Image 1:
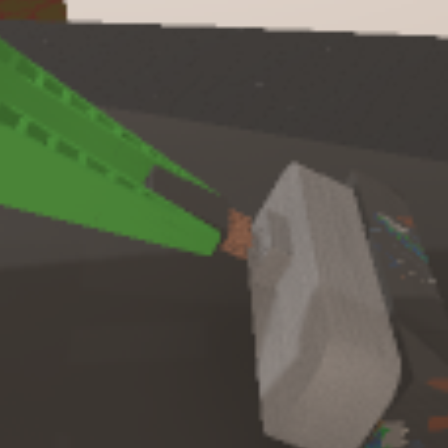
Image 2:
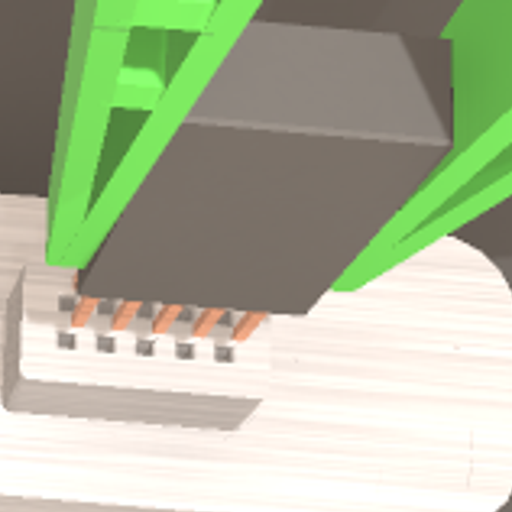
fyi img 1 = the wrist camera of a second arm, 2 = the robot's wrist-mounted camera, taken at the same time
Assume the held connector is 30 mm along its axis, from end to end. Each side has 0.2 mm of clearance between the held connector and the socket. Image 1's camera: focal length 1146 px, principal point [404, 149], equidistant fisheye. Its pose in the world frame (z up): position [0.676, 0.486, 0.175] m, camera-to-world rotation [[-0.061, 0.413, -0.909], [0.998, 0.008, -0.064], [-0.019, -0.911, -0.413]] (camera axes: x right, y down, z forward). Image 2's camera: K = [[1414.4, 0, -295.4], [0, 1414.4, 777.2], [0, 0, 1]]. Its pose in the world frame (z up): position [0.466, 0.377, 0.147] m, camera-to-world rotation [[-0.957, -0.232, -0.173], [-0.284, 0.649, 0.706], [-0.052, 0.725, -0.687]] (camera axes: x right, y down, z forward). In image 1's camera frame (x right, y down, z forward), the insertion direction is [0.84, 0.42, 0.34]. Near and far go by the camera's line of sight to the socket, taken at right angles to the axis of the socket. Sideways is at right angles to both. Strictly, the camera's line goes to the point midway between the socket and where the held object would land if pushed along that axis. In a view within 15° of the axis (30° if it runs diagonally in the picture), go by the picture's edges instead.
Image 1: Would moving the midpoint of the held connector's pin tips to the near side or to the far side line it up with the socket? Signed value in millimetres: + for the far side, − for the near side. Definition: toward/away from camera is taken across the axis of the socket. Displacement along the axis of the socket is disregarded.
0.0
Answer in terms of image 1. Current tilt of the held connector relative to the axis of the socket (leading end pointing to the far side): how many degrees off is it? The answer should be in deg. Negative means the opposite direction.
0
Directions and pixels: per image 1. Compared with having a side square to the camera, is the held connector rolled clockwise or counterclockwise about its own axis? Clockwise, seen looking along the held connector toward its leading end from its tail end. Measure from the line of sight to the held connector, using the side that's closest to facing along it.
clockwise
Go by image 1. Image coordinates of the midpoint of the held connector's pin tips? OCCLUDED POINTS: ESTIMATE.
[247, 238]
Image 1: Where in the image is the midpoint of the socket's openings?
[258, 243]
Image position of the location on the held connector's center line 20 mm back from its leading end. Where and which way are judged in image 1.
[179, 207]
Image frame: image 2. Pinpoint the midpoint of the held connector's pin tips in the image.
[158, 309]
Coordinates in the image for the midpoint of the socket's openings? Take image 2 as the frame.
[146, 327]
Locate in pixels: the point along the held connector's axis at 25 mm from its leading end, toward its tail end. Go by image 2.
[283, 125]
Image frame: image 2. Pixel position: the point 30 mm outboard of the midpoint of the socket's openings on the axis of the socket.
[293, 109]
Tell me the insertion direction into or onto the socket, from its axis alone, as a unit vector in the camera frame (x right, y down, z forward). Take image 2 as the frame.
[-0.03, 0.18, 0.98]
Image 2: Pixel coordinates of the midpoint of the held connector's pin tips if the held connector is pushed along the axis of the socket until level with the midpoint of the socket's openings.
[146, 327]
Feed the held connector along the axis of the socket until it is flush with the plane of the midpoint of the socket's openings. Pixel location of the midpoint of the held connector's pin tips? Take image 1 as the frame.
[258, 243]
